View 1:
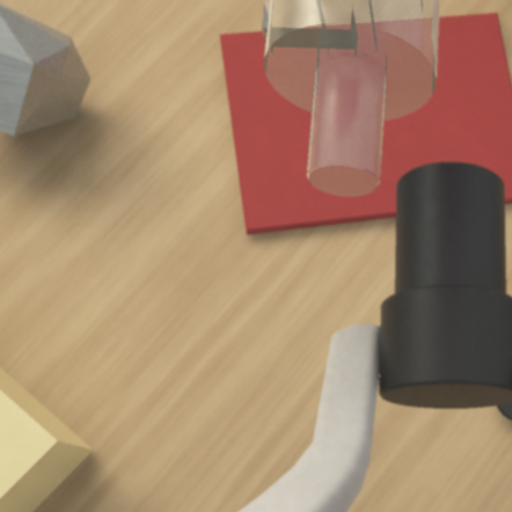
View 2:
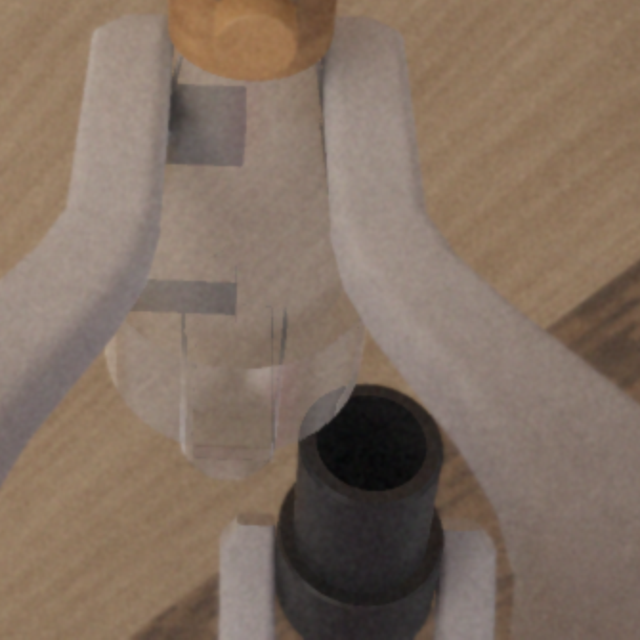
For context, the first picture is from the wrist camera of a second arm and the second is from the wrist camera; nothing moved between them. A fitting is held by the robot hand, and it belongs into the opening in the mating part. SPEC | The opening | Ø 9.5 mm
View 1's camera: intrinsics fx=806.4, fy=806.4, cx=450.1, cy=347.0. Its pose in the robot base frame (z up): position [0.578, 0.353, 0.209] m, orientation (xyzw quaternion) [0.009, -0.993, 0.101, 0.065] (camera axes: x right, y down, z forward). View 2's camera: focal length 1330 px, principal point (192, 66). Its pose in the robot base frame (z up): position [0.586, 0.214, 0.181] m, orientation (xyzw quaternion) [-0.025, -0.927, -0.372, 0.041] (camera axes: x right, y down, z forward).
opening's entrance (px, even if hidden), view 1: (450, 184)
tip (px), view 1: (343, 181)
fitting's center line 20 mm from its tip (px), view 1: (354, 30)
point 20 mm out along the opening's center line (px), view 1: (450, 32)
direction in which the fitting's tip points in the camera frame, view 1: [-0.03, 0.97, -0.25]
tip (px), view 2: (227, 439)
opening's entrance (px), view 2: (371, 441)
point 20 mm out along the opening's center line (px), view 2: (389, 294)
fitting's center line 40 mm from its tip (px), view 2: (247, 94)
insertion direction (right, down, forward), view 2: [0.02, 0.75, 0.66]
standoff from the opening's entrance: 0.3 mm
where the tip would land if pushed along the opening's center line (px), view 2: (227, 441)
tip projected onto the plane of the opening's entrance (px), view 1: (343, 184)

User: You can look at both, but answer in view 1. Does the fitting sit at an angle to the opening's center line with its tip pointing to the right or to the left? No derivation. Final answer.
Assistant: left

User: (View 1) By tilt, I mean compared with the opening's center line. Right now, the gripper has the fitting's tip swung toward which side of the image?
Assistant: Left

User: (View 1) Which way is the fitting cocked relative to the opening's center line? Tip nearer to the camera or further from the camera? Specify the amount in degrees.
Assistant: nearer, 1°

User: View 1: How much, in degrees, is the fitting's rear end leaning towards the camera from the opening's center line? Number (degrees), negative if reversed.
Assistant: -1

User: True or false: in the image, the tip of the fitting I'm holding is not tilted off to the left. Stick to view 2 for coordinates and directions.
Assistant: False

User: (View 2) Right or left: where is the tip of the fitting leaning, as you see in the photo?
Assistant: left
